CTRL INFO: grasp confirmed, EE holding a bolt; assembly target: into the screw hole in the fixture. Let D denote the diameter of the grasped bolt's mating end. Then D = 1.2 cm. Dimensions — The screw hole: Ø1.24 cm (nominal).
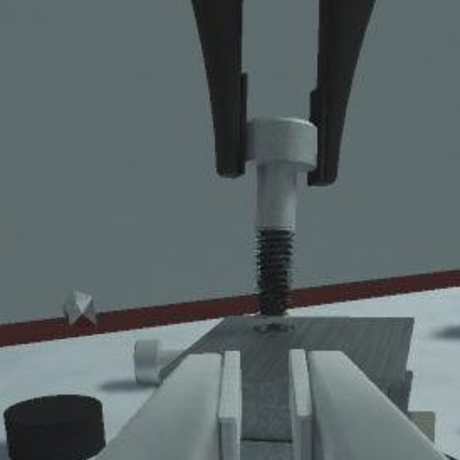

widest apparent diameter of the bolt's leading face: 39 px
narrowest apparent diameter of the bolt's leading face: 0 px
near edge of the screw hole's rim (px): [274, 332]
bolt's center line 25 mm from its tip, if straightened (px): [270, 232]
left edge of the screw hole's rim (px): [253, 328]
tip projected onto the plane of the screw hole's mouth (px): [272, 328]
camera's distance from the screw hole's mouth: 24.8 cm
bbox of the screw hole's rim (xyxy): [253, 323, 294, 332]
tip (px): [272, 318]
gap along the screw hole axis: 3.1 mm

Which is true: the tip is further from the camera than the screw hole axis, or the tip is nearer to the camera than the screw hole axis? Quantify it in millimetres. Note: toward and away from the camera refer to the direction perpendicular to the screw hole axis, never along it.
Hard to tell from this view: somewhere between 7.0 mm nearer and 4.0 mm further. A closer look or another angle would help.

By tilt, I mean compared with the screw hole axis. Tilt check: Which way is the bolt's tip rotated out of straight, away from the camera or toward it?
The tip is rotated 12° toward the camera.
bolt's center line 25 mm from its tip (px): [275, 232]
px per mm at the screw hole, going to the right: 3.4

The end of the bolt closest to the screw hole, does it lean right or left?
It leans left.

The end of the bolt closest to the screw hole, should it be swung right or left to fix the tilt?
It should be swung right.
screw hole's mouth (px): [273, 327]
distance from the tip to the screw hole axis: 1.5 mm
